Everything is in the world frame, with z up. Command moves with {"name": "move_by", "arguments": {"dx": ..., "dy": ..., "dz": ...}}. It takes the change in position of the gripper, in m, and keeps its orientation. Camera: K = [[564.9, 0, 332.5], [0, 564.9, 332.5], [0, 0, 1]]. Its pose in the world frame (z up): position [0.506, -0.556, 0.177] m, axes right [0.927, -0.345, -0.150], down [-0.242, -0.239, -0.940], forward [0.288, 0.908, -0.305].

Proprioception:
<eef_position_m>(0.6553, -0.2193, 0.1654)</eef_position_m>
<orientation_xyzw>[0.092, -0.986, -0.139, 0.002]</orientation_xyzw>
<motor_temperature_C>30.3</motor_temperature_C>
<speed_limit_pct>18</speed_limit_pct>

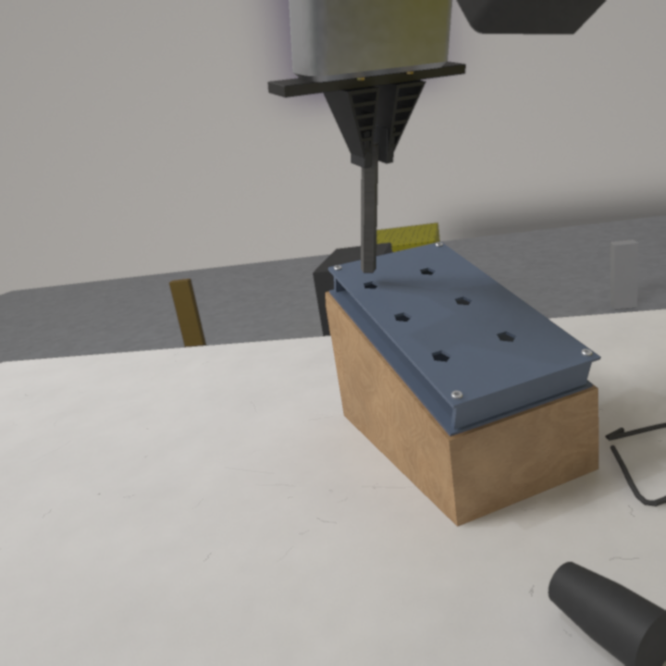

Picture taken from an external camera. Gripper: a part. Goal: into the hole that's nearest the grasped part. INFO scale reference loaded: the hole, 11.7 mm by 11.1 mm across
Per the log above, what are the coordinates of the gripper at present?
(0.6553, -0.2193, 0.1654)
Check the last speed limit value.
18%
